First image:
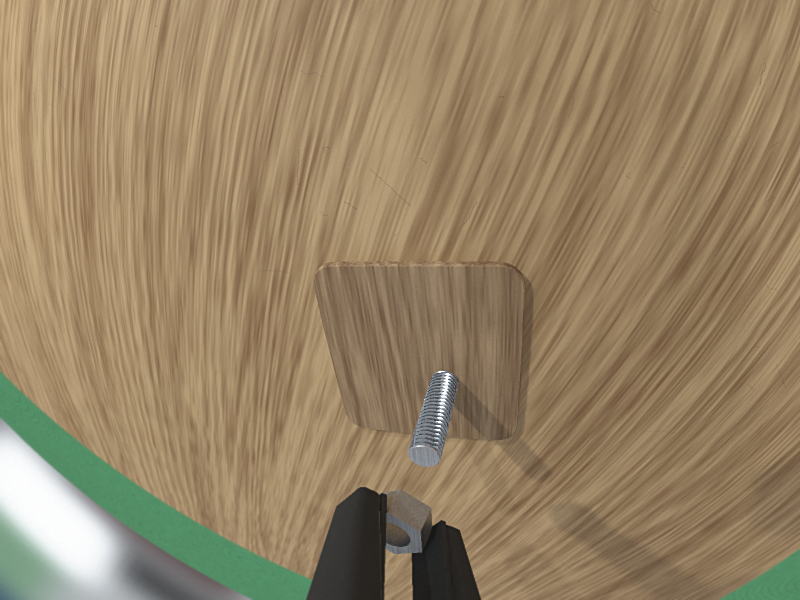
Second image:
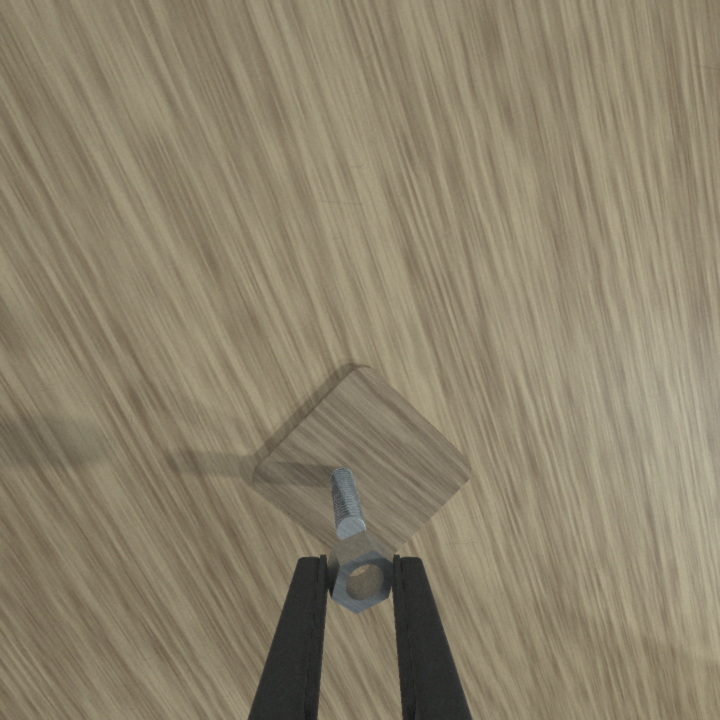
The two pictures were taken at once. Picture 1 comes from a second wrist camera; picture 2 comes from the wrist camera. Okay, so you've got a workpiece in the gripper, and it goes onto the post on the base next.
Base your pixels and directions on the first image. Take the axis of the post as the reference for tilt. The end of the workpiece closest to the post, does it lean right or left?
It leans right.
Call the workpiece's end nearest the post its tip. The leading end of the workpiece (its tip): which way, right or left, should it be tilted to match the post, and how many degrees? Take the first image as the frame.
Left, 8°
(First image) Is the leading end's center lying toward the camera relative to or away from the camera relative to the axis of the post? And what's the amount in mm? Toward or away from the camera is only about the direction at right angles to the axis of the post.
away, 3.4 mm
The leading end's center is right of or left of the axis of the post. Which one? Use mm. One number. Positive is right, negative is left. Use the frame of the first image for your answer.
-1.1
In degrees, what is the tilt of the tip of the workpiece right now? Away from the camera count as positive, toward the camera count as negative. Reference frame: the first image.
+5°
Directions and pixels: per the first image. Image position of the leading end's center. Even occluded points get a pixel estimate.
(403, 511)
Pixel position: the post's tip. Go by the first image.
(423, 456)
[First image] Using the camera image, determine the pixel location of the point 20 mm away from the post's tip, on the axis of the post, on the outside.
(407, 513)
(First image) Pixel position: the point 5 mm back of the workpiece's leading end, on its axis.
(396, 524)
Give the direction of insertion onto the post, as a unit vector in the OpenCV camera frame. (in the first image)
[0.25, -0.49, 0.84]
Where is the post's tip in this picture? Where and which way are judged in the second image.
(351, 530)
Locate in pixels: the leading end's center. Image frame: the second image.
(355, 559)
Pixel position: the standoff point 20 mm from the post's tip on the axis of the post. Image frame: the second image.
(359, 577)
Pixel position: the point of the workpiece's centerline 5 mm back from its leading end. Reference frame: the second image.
(360, 572)
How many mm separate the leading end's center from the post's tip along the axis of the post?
17.5 mm
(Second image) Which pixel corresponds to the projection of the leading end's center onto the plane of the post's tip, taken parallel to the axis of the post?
(348, 521)
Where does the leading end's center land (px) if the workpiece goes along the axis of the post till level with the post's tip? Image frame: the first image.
(418, 462)
